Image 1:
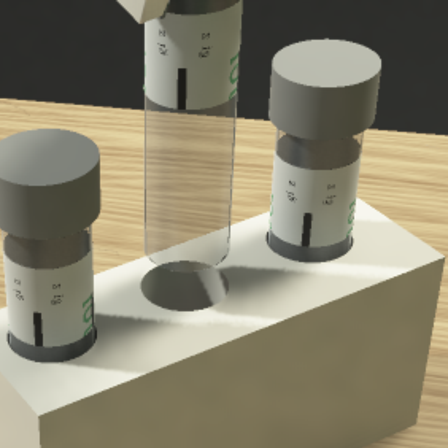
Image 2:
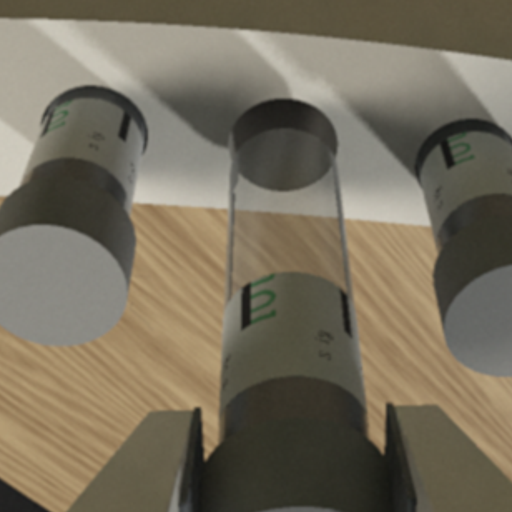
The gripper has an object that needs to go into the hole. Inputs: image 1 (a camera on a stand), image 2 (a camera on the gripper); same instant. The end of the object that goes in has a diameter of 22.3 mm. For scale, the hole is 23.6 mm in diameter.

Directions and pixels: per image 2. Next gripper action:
It's lined up and straight, so push it straight in.
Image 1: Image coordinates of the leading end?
(186, 250)
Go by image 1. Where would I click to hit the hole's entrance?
(184, 285)
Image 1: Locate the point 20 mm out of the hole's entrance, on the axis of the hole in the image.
(186, 222)
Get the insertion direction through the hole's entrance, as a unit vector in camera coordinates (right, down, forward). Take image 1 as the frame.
[0.10, 0.77, 0.63]
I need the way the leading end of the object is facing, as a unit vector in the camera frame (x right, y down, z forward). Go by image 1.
[0.10, 0.77, 0.63]
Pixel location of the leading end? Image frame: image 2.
(284, 173)
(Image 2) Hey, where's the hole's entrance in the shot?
(283, 146)
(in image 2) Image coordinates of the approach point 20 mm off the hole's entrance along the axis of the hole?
(285, 196)
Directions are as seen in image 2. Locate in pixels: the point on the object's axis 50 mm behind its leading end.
(290, 334)
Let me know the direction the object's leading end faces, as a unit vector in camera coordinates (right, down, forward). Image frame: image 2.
[0.00, -0.71, 0.71]
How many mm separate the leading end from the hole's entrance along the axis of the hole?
11.4 mm
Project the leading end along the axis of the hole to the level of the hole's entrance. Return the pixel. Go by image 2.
(283, 145)
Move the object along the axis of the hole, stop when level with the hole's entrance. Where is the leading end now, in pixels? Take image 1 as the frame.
(185, 285)
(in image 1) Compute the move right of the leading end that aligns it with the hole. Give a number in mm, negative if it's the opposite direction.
-0.2
